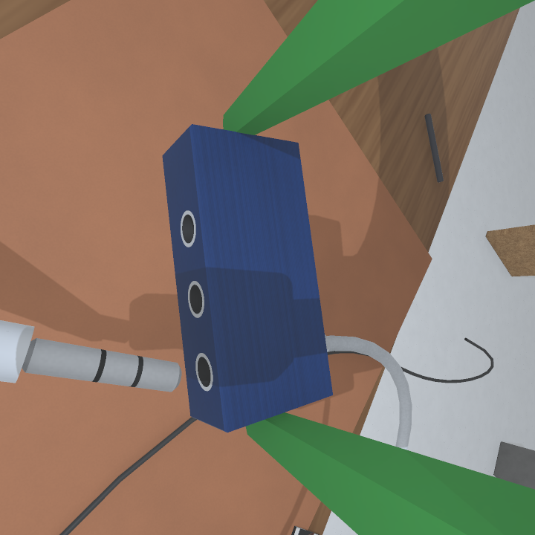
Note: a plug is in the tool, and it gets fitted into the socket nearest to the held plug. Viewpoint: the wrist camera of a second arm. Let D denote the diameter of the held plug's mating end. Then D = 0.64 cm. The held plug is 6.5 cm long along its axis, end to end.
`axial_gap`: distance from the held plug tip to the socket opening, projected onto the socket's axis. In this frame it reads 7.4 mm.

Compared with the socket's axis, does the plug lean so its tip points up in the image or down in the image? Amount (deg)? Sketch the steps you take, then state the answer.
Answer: Tip at [177, 377]
30 mm back along its center line: [25, 354]
If it were straight, that would be at [17, 415]
The difference has a component of 58.9 px up in the image
At about 5.64 px/mm, that's 58.9 / 5.64 = 10.4 mm
Its back end leans asin(10.4 / 30) = 20° that way, so its tip points down in the image
=> down, 20°
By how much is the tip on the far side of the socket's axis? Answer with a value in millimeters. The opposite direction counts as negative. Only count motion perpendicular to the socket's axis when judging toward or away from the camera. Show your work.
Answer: Tip at [177, 377], socket at [204, 371]
Gap along the axis ≈ 7.4 mm
Pushed straight in, it lands at [207, 370]
Its miss has a component of 3.4 px closer to the camera
Scale that way ≈ 1.79 px/mm
Offset = 3.4 / 1.79 = 1.9 mm
=> -1.9
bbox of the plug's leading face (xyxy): [173, 367, 181, 388]
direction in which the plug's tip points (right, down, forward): [0.81, 0.29, 0.50]
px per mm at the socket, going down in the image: 4.3
